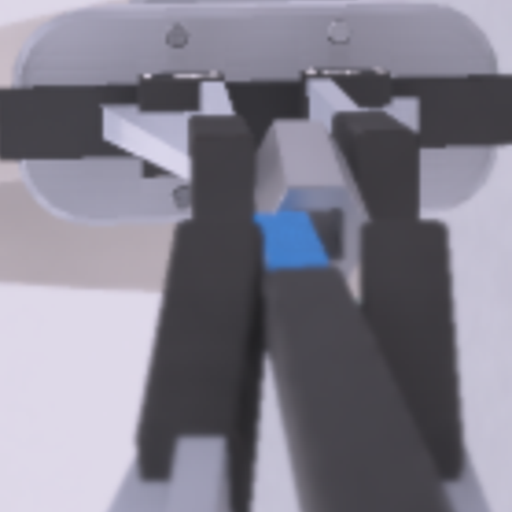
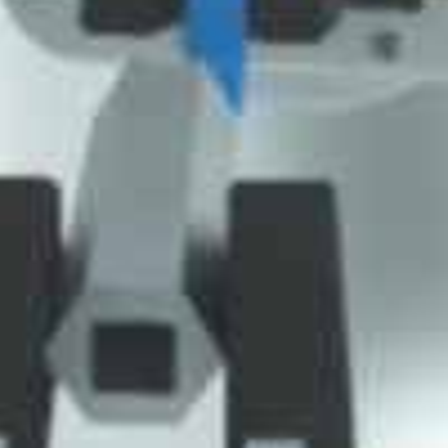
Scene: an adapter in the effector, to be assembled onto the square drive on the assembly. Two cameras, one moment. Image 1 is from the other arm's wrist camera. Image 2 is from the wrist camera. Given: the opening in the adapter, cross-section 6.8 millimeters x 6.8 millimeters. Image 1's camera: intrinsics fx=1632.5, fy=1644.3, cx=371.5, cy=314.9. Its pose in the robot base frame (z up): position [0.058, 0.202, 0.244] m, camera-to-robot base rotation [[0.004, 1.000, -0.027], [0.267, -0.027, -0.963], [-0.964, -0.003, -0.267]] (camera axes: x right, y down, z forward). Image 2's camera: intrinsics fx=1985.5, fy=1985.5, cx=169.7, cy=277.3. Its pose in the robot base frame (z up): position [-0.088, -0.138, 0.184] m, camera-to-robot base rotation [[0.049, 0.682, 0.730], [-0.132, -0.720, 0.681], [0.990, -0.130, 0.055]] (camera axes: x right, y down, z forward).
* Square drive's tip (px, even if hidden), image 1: (281, 237)
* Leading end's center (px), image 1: (317, 235)
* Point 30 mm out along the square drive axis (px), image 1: (269, 198)
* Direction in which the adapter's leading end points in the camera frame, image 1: [0.09, 0.29, -0.95]
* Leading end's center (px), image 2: (166, 117)
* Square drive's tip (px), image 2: (213, 91)
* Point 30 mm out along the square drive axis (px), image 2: (208, 248)
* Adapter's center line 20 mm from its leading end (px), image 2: (153, 210)
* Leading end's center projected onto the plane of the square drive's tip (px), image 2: (167, 97)
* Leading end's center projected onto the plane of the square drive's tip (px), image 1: (320, 242)

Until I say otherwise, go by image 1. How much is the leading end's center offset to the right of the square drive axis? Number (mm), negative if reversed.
5

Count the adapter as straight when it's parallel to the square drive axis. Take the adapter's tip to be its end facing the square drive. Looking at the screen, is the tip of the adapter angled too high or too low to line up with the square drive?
Too low

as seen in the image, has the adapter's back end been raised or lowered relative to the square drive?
it's been raised.

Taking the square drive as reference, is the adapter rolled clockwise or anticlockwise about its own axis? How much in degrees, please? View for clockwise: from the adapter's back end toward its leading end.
Anticlockwise, 2°
